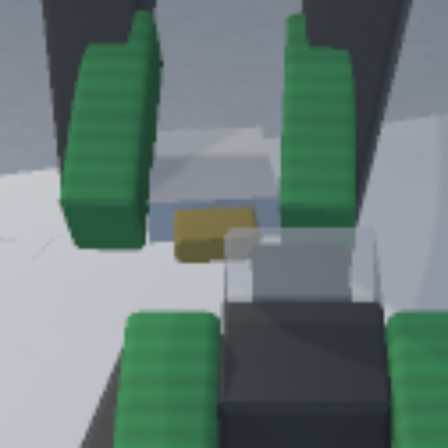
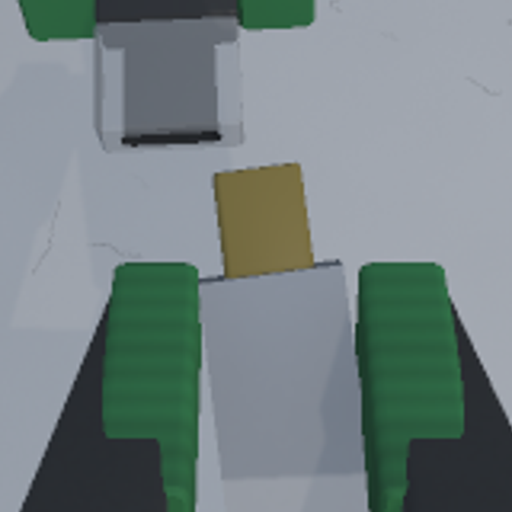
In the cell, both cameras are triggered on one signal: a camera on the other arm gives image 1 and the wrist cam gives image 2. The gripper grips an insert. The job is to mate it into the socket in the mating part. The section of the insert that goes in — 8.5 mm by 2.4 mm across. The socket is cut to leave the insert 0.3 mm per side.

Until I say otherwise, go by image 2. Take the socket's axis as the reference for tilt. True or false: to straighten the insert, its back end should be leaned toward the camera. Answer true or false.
true
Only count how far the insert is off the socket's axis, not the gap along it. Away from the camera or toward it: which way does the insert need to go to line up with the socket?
toward
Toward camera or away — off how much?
0.9 mm away from the camera.
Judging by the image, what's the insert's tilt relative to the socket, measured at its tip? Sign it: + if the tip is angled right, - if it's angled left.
-4.9°
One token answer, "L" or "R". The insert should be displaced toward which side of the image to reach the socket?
L
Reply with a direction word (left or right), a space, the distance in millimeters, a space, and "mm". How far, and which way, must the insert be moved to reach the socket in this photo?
left 7.9 mm
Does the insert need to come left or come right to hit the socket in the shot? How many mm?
Left, 7.9 mm
